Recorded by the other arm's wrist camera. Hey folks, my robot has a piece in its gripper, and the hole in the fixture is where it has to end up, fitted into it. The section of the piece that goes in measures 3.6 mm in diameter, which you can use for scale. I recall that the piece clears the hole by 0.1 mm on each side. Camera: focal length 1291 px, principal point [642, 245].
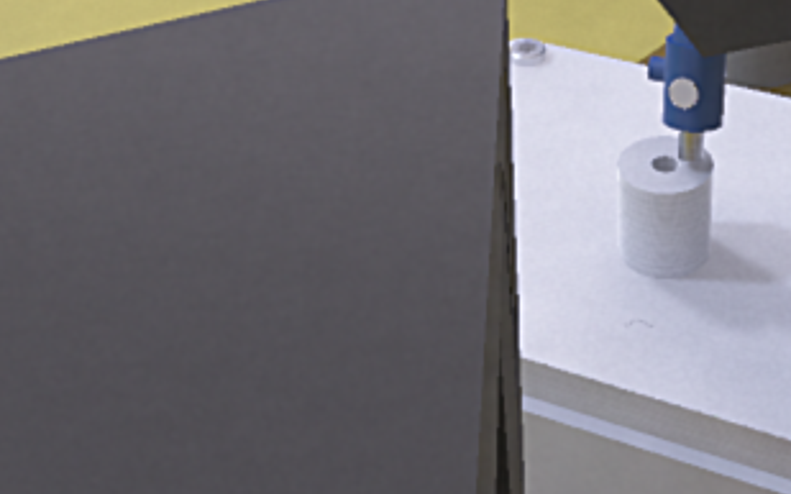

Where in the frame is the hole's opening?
[665, 163]

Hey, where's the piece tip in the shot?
[690, 157]

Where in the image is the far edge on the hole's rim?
[665, 155]

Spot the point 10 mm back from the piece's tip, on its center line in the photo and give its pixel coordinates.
[694, 88]

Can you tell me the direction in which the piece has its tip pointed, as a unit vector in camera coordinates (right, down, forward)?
[-0.04, 0.91, 0.41]

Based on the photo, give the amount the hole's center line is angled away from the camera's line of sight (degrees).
54

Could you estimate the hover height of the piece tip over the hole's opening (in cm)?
0.13

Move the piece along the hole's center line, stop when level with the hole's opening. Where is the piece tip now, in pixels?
[690, 165]

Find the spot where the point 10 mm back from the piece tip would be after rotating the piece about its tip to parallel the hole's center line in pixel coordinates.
[692, 97]

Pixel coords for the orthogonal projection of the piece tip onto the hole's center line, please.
[665, 156]

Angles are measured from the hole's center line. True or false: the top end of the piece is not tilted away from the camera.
False

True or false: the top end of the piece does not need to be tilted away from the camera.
True

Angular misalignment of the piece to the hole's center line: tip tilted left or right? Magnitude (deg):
2° left
